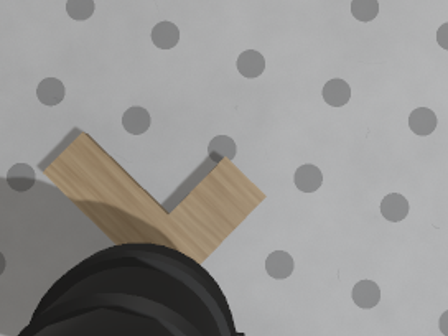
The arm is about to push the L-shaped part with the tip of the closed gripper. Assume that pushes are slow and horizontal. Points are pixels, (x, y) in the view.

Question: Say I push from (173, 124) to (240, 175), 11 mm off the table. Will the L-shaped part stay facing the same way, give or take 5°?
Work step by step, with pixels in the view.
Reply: In the view, it goes mostly right.
The center of mass is at (155, 210).
The push's line passes above the center of mass.
Pushing right, above the center of mass, turns it clockwise.
Answer: No.
